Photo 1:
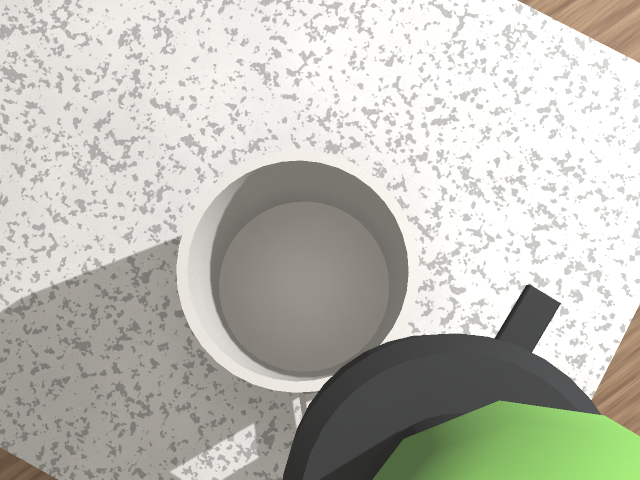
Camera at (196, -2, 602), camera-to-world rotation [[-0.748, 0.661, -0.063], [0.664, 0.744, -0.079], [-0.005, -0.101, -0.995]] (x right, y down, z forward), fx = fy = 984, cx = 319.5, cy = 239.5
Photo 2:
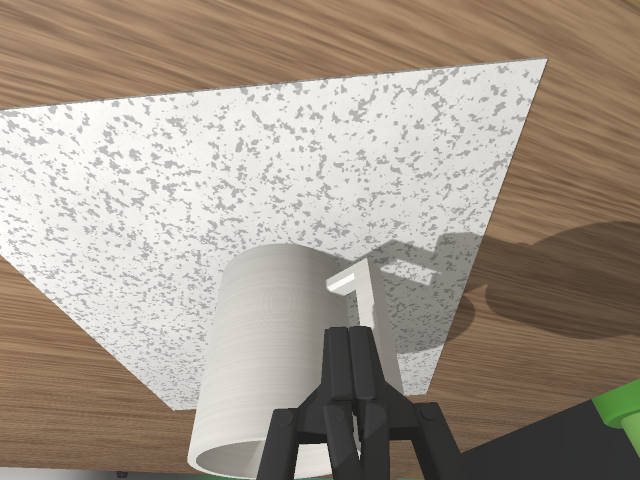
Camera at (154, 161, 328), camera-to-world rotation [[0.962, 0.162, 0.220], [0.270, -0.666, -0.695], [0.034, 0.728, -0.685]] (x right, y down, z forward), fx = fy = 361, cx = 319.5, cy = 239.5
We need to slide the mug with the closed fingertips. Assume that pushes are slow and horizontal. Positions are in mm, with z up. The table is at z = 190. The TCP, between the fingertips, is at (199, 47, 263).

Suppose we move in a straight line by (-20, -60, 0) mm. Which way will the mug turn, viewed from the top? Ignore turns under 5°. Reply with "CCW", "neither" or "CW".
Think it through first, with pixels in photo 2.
The push goes from (347, 337) to (267, 393).
In photo 2, it goes mostly left.
The center of mass is at (289, 343). Projected to the push's height, it's at (288, 399).
The push's line passes above the center of mass.
Pushing left, above the center of mass, turns it counterclockwise.
Answer: CCW

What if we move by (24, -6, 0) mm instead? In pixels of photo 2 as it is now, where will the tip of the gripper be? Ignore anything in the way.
(398, 351)
